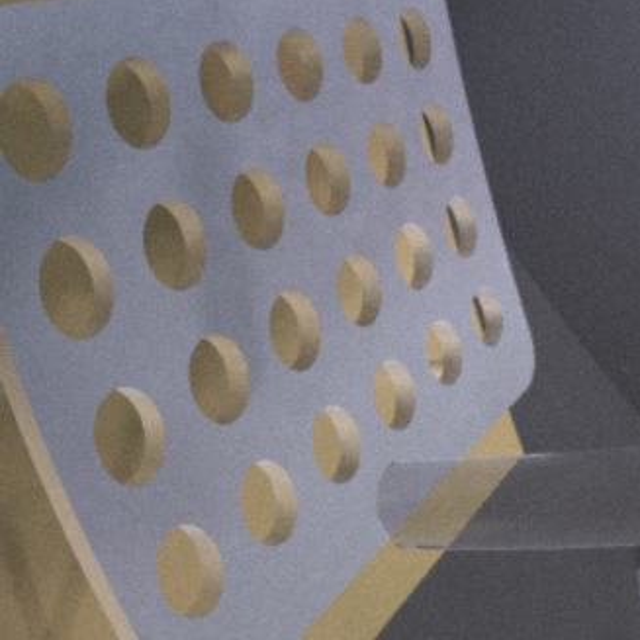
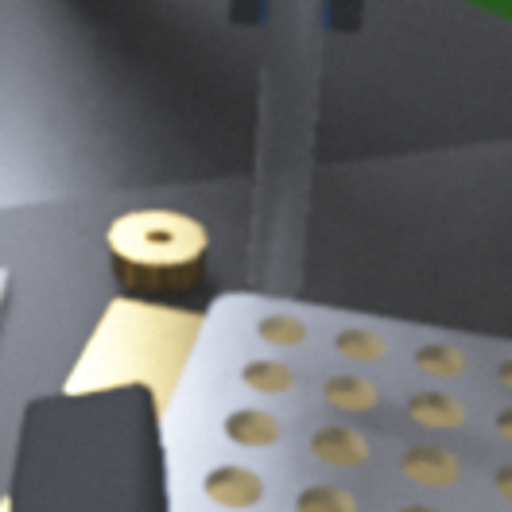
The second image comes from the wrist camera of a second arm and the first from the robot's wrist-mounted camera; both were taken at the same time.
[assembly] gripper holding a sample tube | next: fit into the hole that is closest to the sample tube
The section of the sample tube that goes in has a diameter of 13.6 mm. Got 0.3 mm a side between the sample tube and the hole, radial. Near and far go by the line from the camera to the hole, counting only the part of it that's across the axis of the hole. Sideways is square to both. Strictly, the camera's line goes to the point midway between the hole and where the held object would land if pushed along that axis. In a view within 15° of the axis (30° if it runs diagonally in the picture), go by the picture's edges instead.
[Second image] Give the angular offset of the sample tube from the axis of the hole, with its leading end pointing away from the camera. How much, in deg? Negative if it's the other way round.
0.0
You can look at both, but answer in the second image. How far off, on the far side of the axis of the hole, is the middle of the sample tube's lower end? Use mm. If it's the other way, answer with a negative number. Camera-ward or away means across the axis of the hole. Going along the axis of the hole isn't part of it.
-0.1
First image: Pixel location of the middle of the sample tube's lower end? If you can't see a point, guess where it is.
[399, 504]
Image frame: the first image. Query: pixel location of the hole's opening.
[269, 503]
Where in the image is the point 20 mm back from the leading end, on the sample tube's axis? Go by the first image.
[510, 502]
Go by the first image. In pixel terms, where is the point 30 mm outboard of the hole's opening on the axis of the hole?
[409, 505]
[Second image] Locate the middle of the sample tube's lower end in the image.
[274, 287]
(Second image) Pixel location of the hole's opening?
[268, 376]
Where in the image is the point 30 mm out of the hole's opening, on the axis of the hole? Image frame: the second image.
[275, 281]
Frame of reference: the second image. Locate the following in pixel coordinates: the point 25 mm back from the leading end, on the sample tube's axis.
[280, 203]
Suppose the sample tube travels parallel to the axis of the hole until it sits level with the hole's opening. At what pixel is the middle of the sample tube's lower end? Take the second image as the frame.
[268, 376]
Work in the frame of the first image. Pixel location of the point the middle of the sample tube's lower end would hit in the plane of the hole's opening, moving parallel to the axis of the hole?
[269, 503]
